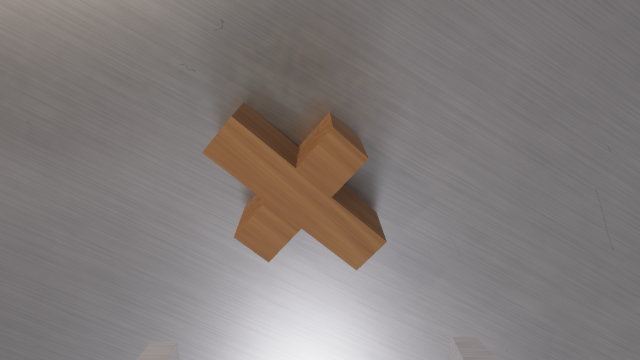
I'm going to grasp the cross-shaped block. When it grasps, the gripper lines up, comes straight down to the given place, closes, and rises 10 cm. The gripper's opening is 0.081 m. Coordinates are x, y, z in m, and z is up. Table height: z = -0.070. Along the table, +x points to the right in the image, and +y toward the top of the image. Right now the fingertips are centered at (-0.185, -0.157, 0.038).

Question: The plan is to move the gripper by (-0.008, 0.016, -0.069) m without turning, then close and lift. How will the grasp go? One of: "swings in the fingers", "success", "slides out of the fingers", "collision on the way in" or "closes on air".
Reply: closes on air

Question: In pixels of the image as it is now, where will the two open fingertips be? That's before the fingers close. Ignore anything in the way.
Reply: (203, 207) and (385, 205)

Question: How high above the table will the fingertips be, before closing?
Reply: 0.038 m

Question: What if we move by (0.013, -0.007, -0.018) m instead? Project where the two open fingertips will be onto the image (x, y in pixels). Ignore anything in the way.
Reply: (236, 330) and (468, 326)

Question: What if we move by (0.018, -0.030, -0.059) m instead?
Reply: (266, 306) and (440, 304)

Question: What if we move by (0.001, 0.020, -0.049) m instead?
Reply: (214, 220) and (419, 217)
